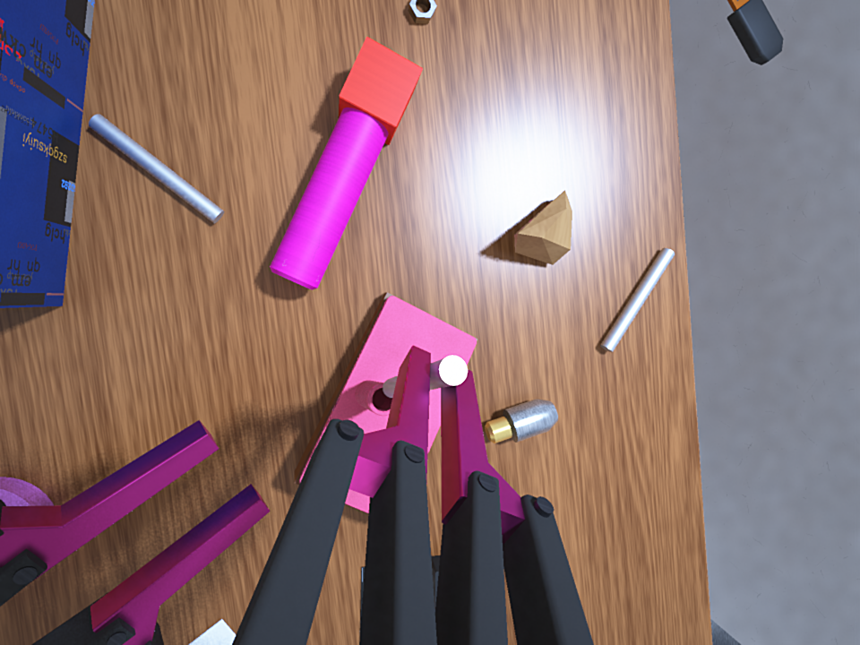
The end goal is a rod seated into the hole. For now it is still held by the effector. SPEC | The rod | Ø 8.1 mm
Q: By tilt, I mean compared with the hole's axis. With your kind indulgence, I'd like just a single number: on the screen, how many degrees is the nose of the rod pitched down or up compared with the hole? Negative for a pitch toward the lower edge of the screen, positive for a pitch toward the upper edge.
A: -6°
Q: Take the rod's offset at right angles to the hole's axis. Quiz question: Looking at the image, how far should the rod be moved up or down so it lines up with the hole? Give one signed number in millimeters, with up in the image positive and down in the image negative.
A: -5.0 mm
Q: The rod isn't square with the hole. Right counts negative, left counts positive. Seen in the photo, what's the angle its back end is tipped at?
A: -3°
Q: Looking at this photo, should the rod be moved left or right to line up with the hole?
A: It should be moved left.
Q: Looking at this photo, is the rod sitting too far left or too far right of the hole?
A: It's sitting too far right.
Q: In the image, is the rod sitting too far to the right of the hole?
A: Yes
